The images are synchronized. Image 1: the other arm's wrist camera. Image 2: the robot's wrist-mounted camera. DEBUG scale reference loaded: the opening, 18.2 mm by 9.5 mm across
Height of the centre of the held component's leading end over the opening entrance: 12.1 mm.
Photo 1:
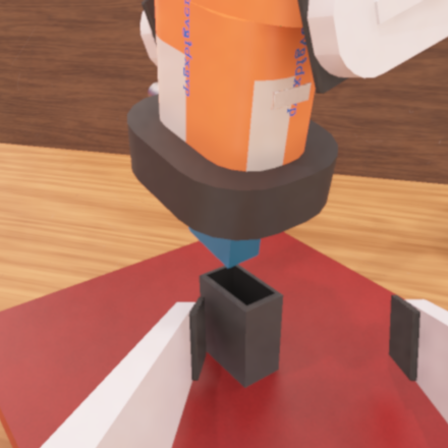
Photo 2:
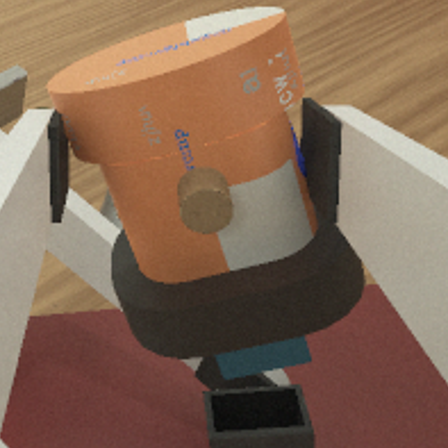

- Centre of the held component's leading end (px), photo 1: [222, 243]
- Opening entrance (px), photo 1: [239, 283]
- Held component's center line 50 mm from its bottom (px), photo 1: [235, 33]
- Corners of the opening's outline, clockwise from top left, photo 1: [206, 275], [233, 264], [275, 293], [246, 306]
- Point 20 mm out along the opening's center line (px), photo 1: [240, 216]
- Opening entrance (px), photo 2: [255, 409]
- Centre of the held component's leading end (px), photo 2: [264, 355]
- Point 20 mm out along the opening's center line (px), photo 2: [248, 339]
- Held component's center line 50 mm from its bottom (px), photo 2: [196, 152]
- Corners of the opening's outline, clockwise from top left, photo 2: [209, 395], [295, 388], [305, 425], [214, 432]
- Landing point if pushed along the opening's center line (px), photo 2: [268, 396]
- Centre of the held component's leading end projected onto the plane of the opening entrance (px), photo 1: [223, 282]
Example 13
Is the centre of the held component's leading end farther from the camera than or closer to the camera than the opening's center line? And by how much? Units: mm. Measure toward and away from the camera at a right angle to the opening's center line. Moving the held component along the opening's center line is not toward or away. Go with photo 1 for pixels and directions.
Farther, 0.6 mm
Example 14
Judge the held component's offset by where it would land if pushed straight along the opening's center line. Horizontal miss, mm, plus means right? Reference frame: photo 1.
-4.4 mm
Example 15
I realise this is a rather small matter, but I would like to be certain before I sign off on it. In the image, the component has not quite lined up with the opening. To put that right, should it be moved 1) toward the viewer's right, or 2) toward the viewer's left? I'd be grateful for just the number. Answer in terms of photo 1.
1
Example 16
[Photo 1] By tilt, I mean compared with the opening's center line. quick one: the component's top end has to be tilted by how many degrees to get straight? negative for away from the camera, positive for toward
-10°
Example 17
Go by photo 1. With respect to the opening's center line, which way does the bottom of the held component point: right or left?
Left
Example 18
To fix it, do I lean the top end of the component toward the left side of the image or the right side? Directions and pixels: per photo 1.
Left side
